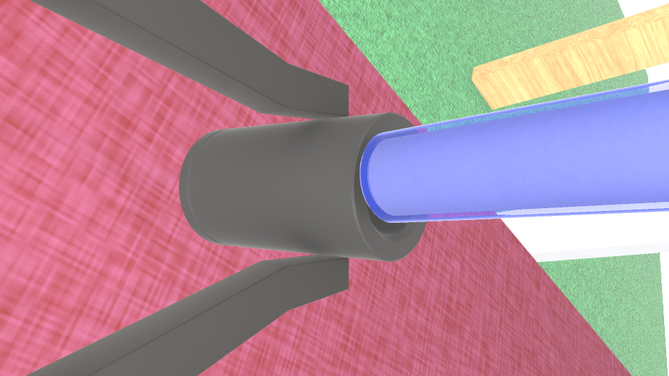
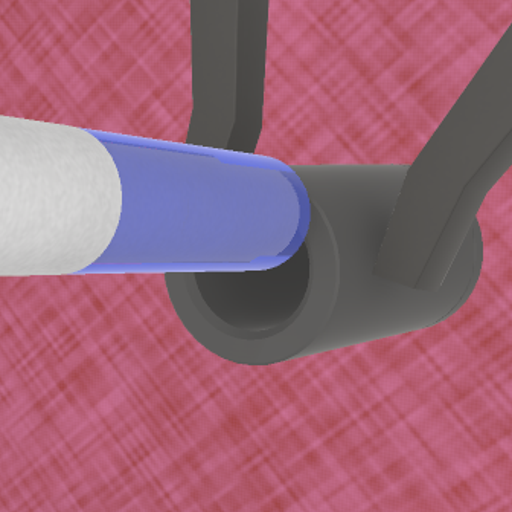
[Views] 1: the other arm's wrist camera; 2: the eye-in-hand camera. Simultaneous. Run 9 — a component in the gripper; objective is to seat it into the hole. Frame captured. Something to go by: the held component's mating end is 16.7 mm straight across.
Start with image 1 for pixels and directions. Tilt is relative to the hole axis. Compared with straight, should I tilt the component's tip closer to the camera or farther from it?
Closer to the camera.
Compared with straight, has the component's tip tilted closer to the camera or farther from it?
Farther from the camera.
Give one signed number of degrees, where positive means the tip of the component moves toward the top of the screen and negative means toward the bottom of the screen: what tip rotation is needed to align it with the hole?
4
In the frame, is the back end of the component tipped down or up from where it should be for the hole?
up
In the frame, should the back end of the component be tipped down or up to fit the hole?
down
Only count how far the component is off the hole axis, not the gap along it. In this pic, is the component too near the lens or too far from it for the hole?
Too near
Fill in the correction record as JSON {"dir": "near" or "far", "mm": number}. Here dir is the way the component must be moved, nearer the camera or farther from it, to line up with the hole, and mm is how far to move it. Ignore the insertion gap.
{"dir": "far", "mm": 8.9}
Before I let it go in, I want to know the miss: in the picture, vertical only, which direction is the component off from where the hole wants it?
Up
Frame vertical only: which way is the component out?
Toward the top
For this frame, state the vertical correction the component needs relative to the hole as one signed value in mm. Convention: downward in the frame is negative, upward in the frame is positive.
-1.8 mm
